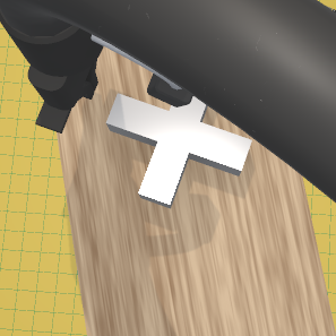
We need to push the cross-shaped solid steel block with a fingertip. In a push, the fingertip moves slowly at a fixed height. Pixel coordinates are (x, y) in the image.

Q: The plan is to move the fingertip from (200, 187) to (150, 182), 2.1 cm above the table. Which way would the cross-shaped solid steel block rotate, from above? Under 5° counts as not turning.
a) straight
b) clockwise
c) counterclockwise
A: b
